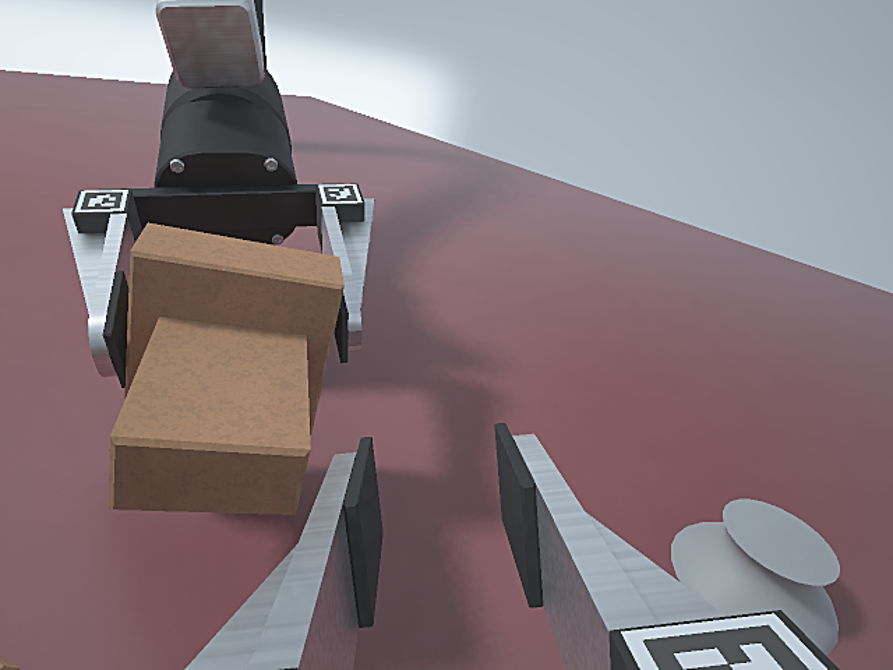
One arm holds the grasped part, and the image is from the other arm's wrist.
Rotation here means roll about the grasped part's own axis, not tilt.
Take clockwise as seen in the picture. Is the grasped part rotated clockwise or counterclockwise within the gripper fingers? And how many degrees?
13° clockwise

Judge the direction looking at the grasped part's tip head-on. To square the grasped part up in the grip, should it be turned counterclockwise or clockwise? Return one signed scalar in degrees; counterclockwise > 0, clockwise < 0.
13

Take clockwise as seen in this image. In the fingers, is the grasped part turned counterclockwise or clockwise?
clockwise

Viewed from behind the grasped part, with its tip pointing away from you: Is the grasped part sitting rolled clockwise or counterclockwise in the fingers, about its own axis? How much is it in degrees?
13° counterclockwise
